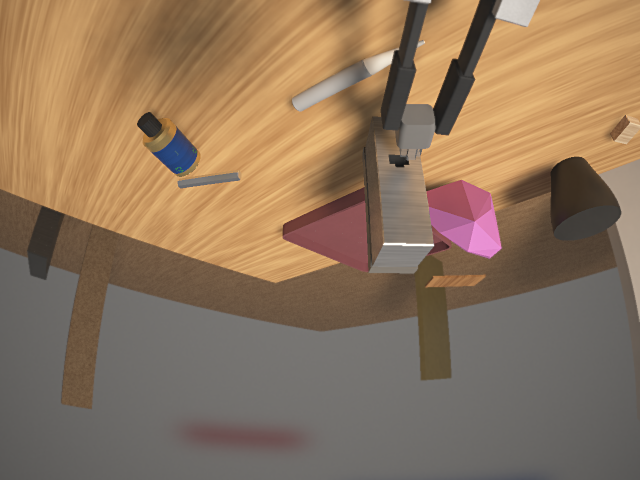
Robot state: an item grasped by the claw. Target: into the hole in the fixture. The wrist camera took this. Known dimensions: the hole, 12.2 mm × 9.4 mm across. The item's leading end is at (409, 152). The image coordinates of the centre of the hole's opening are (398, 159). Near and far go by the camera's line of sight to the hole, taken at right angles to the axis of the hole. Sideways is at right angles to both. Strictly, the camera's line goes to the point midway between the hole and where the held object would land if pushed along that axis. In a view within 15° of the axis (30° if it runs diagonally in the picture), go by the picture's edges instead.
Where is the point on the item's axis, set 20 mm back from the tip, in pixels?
(413, 132)
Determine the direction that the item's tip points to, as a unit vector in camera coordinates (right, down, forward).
[0.13, 0.27, 0.95]
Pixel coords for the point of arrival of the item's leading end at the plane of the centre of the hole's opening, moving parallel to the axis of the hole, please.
(405, 162)
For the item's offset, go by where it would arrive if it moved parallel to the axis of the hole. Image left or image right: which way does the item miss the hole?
Image right
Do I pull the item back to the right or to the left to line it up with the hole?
left
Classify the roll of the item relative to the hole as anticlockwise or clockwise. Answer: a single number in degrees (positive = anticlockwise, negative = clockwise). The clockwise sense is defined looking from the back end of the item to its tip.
0
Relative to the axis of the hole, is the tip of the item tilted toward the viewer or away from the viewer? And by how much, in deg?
11 degrees away
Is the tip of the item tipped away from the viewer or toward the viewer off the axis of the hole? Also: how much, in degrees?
11 degrees away
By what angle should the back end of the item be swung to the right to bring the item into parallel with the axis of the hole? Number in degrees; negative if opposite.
5
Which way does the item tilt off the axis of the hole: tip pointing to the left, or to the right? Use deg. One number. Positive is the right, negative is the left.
5
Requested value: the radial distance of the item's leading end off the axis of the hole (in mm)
4
